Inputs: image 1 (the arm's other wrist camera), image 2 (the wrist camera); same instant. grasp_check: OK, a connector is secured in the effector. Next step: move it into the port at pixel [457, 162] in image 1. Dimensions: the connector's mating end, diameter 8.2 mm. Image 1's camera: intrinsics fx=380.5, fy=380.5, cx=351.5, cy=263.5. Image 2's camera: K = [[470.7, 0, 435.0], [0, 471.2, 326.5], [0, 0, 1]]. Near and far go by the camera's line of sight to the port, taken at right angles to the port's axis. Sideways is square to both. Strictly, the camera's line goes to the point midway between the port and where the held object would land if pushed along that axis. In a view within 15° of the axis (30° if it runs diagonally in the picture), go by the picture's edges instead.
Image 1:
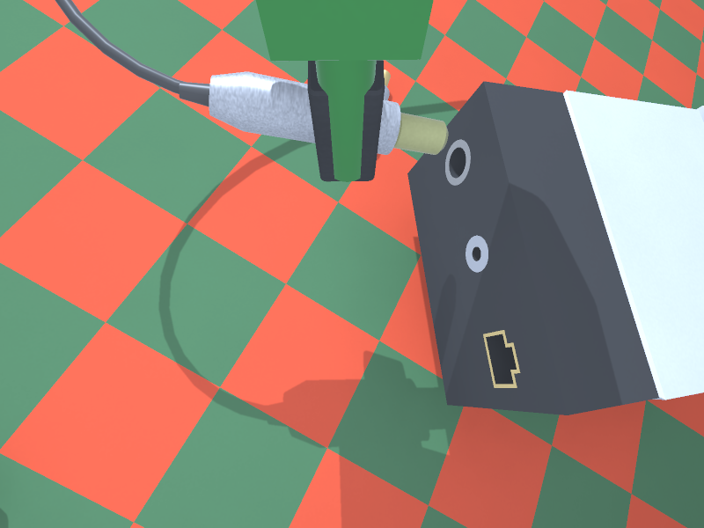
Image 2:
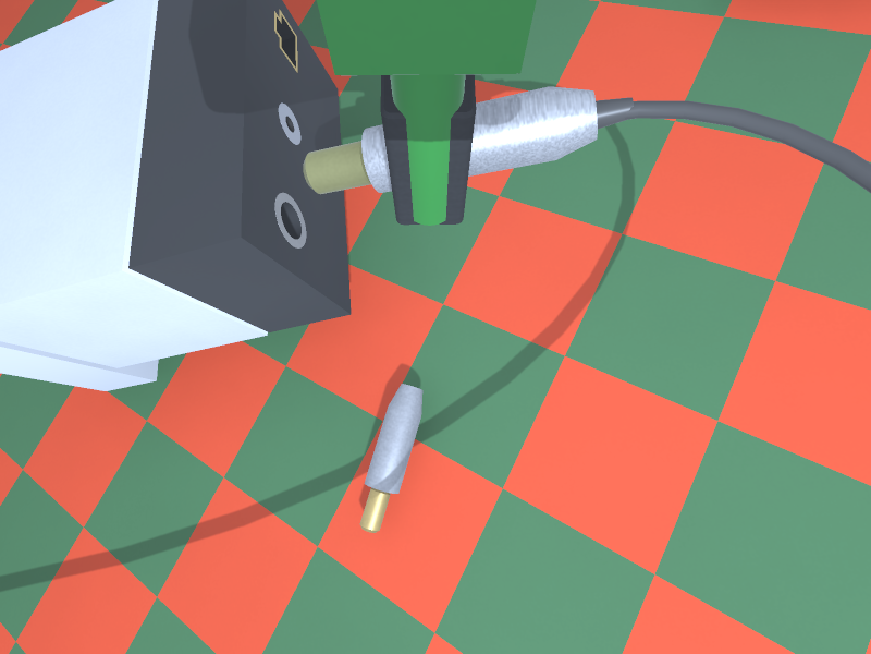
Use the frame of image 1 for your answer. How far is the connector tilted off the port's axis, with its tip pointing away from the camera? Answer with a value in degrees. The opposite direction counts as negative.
-3
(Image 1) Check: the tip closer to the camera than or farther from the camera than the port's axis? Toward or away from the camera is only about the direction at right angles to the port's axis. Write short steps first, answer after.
Image 1: tip at (442, 138), port at (457, 162)
Image 2: tip at (310, 174), port at (291, 220)
Let g be the gap along the axis, d the offset away from image 1's camera, and s the offset downward in image 1
s ≈ -5.9 mm
In image 1 it looks 4.4 mm out along the axis: 0.84 g + 0.54 d + 0.02 s = 4.4
In image 2 it looks -7.6 mm across the axis (down is positive): 0.95 d - 0.31 s = -7.6
Solving: g = 11.8 mm, d = -9.9 mm
Answer: closer
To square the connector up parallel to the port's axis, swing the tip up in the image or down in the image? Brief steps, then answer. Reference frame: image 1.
Tip at (442, 138)
50 mm back along its center line: (234, 100)
If it were straight, that would be at (233, 120)
The difference has a component of 21.6 px up in the image
At about 5.04 px/mm, that's 21.6 / 5.04 = 4.3 mm
Its back end leans asin(4.3 / 50) = 5° that way, so its tip points down in the image
Answer: up
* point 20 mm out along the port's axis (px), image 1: (393, 158)
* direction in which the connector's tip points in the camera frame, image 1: [0.96, 0.07, 0.28]
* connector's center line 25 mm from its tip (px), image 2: (428, 149)
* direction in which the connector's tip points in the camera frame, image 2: [-0.96, 0.10, 0.26]
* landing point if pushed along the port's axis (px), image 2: (260, 189)
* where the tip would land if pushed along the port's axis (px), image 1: (481, 142)
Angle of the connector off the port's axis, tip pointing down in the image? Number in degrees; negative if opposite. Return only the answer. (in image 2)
-4
